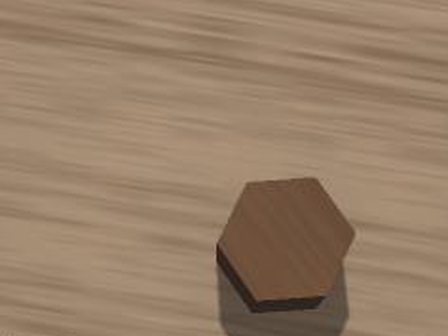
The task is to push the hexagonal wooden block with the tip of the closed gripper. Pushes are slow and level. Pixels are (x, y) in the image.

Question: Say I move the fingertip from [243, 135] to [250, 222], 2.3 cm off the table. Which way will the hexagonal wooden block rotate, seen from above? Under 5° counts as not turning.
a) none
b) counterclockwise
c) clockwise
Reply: b

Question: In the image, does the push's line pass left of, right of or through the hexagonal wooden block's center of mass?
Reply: Left of it

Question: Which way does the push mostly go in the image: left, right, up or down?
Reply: down
